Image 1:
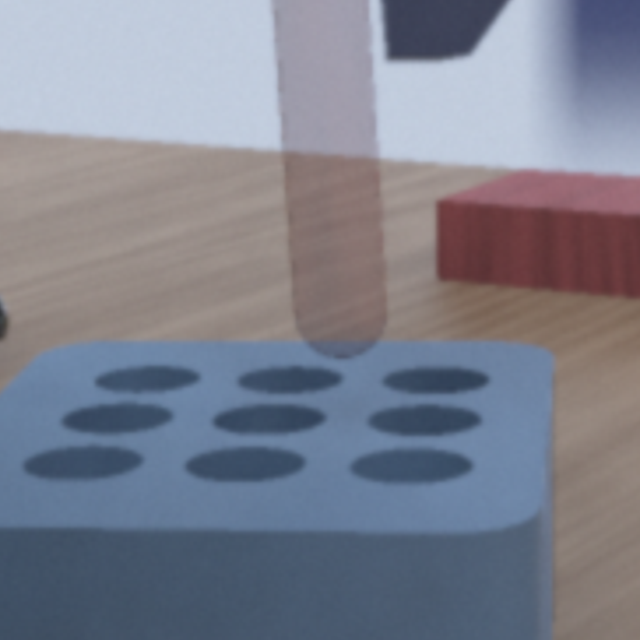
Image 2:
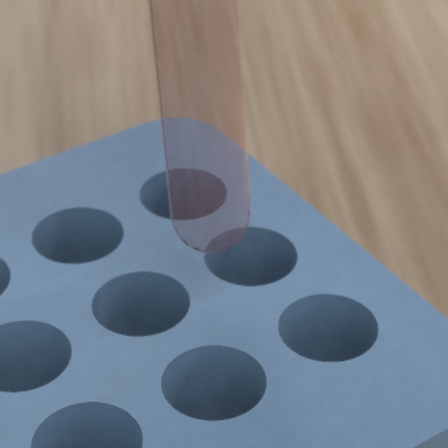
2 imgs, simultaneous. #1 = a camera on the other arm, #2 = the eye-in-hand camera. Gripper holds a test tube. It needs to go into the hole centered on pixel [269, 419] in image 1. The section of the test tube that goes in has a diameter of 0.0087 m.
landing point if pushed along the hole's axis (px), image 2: [213, 292]
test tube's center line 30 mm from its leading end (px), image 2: [193, 2]
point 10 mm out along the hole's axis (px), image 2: [136, 232]
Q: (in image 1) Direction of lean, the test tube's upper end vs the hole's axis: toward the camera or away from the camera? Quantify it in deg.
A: away, 2 degrees
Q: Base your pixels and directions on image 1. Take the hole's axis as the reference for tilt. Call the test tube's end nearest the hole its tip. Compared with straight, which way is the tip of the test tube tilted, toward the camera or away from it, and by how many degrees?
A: Toward the camera, 2°
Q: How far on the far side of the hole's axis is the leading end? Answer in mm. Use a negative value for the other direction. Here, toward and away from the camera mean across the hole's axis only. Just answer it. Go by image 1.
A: -4
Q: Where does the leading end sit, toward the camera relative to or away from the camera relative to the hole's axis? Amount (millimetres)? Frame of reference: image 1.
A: toward, 4 mm
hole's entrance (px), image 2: [140, 303]
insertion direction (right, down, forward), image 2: [0.00, 0.82, 0.57]
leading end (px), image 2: [213, 243]
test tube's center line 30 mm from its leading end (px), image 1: [322, 34]
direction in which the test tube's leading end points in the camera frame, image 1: [0.07, 0.96, 0.25]
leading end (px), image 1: [343, 356]
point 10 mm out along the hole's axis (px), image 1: [265, 318]
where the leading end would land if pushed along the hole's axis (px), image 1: [345, 428]
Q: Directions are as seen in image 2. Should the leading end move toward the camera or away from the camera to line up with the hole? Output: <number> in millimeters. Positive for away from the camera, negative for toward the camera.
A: -1
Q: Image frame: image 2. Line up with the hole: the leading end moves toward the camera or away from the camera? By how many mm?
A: toward, 1 mm
